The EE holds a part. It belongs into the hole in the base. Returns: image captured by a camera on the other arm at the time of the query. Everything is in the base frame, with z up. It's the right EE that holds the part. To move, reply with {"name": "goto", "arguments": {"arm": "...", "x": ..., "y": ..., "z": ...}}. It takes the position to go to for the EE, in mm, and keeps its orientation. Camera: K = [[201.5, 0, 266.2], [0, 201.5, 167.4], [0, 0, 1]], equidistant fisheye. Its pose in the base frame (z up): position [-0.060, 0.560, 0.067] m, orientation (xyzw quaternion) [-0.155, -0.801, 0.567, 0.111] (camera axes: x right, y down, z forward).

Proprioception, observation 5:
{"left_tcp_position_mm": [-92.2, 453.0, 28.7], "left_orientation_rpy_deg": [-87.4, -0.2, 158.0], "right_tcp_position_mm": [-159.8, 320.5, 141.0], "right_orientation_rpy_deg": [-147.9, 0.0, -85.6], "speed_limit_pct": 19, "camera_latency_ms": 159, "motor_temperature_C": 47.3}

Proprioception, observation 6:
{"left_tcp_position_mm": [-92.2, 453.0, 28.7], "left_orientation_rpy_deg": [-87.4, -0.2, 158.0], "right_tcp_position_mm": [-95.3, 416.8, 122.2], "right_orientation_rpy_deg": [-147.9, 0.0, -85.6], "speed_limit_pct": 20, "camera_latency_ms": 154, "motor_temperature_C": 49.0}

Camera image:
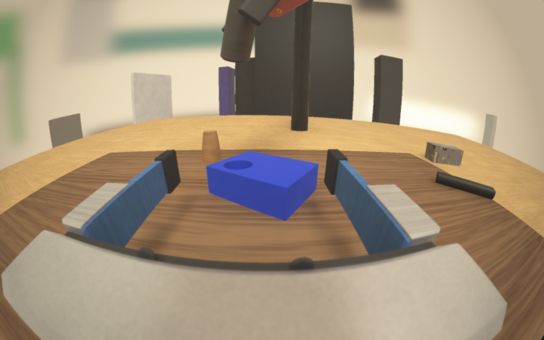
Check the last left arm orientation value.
[-87.4, -0.2, 158.0]

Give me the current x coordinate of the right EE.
-95.3
